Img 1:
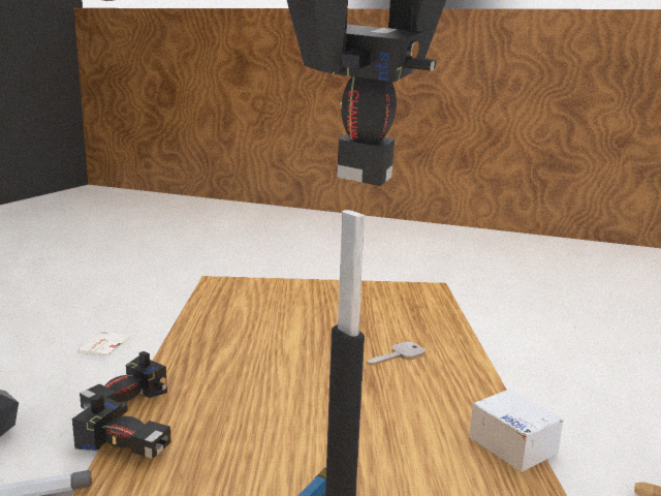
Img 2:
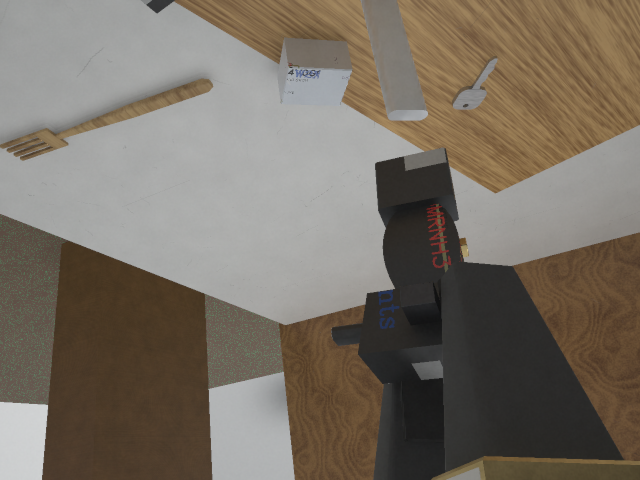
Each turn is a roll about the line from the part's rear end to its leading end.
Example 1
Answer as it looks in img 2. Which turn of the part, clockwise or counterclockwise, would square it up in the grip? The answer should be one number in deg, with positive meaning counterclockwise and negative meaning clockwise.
-28
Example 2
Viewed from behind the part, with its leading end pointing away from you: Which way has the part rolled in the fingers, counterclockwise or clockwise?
Counterclockwise
